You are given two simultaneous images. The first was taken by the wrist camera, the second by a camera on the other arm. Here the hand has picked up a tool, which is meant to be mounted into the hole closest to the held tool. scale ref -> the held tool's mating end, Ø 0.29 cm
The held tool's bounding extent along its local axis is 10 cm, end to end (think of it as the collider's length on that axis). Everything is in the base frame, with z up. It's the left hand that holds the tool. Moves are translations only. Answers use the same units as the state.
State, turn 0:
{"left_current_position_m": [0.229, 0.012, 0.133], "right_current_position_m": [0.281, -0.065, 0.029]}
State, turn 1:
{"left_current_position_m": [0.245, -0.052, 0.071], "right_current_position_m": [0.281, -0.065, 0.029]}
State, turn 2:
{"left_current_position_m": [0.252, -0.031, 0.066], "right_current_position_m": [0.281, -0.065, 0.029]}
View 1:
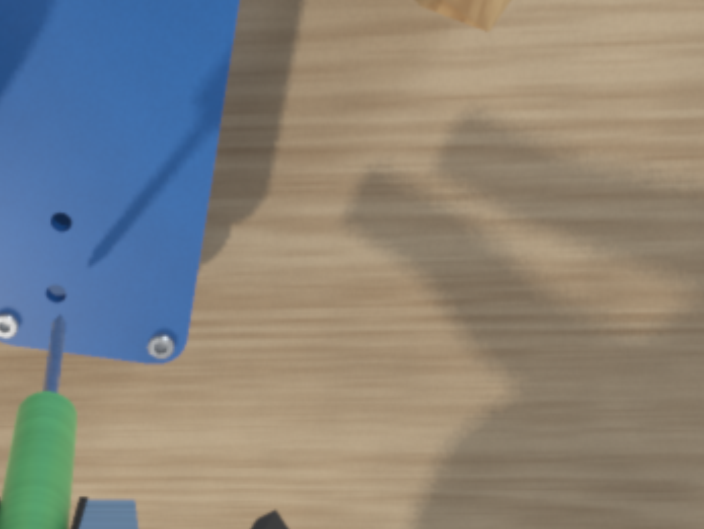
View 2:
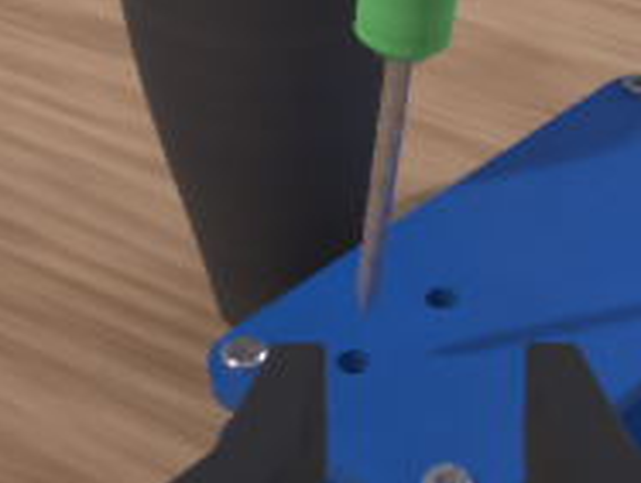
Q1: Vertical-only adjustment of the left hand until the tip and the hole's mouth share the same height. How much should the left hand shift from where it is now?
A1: [0.000, 0.000, -0.008]
